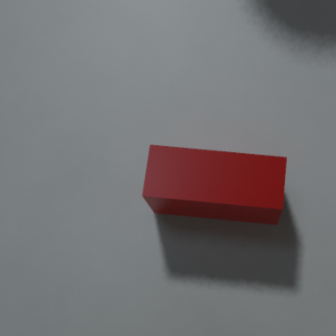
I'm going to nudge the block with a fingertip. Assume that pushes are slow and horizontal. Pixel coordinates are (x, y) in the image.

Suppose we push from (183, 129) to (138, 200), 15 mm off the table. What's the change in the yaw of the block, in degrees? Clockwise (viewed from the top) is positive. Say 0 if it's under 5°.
-40
